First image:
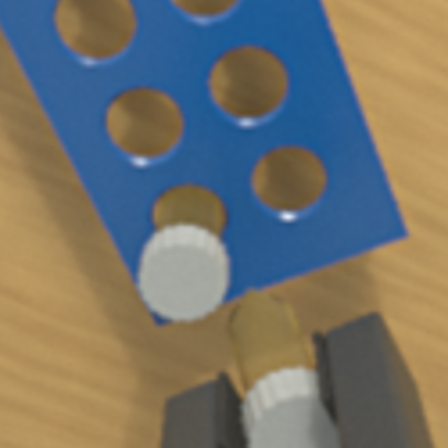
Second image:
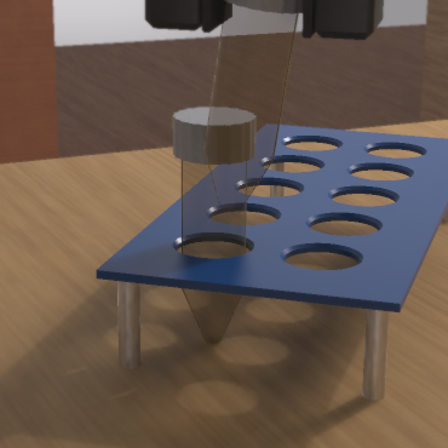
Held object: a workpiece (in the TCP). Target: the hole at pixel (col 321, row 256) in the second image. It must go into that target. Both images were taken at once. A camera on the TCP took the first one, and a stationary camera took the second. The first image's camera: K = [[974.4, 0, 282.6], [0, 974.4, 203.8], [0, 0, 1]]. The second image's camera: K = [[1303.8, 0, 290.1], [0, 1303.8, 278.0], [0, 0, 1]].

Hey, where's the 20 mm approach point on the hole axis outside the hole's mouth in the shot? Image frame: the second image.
[325, 172]
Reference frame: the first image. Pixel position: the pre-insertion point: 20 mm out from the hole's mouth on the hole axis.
[293, 219]
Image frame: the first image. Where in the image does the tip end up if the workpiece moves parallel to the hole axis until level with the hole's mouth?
[250, 266]
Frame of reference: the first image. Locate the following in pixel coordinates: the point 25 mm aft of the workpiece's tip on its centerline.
[270, 351]
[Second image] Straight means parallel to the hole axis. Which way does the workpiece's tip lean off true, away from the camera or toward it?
Away
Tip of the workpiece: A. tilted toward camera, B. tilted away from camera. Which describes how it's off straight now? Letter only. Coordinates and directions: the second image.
B
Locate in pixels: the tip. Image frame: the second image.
[229, 212]
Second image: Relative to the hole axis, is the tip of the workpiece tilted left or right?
Left
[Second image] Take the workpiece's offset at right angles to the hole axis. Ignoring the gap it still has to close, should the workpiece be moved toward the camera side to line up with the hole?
No
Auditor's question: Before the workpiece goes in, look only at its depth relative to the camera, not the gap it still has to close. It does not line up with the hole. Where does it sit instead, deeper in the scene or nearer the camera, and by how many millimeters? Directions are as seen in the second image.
Nearer the camera, 13.2 mm
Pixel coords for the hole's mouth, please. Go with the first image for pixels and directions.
[289, 182]
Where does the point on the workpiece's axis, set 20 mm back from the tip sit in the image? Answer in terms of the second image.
[243, 124]
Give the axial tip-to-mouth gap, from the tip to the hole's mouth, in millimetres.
14.1
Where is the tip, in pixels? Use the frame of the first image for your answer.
[251, 295]
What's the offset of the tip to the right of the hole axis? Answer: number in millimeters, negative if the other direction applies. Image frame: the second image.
-20.9
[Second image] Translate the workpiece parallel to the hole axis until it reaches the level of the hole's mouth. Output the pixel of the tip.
[229, 273]
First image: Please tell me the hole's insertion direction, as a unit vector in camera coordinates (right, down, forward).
[-0.04, -0.42, 0.91]
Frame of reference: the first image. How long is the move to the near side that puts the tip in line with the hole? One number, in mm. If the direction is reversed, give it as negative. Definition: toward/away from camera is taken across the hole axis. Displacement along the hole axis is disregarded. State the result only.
22.2
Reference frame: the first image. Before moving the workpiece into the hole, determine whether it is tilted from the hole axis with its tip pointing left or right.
Left
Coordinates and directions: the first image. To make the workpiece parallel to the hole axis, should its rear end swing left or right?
Left
